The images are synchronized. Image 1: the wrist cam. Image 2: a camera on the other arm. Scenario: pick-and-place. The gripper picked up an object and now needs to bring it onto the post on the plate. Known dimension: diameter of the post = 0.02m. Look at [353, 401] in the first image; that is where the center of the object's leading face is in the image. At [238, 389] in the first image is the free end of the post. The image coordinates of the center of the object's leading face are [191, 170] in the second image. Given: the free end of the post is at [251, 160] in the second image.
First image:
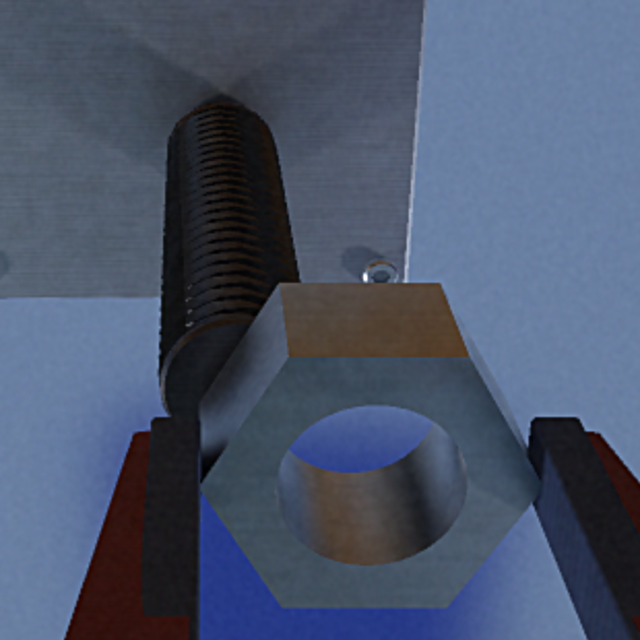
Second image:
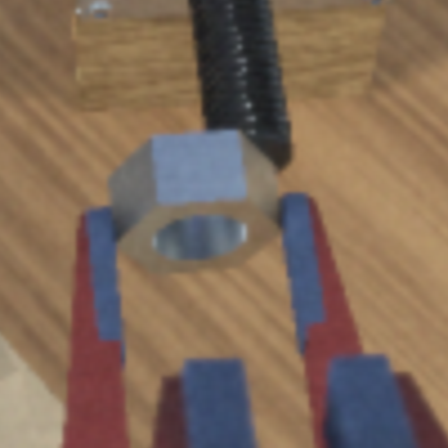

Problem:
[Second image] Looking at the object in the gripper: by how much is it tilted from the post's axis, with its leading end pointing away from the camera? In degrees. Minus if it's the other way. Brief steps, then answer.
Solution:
If it were straight, the object would be seen about 58° from end-on
It's seen about 60° from end-on
Its rear end leans 60 - 58 = 2° further from the camera, so its leading end points nearer to the camera
Final answer: -2
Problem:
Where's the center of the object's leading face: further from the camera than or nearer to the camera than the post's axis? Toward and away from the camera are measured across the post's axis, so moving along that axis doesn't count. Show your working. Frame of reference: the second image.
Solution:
The second image: leading end at [191, 170], post at [251, 160]
The first image: leading end at [353, 401], post at [238, 389]
Let g be the gap along the axis, d the offset away from the second image's camera, and s the offset to the right in the second image
s ≈ -13.6 mm
In the second image it looks 0.4 mm out along the axis: 0.85 g + 0.53 d + 0.01 s = 0.4
In the first image it looks 2.4 mm out along the axis: 0.55 g - 0.83 d + 0.04 s = 2.4
Solving: g = 2.0 mm, d = -2.2 mm
Final answer: Nearer
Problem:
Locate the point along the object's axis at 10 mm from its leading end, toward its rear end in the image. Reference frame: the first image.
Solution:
[363, 449]
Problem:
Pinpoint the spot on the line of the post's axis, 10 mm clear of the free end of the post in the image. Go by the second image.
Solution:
[256, 198]
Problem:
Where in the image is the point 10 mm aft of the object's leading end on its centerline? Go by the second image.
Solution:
[196, 210]
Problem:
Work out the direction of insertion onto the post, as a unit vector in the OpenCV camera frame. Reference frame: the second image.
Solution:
[-0.06, -0.79, 0.61]
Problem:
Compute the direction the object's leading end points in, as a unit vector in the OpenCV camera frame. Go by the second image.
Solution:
[-0.07, -0.81, 0.58]
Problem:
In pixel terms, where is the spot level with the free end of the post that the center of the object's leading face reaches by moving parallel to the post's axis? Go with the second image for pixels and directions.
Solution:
[190, 162]
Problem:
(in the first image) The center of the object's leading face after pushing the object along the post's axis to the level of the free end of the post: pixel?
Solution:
[351, 391]
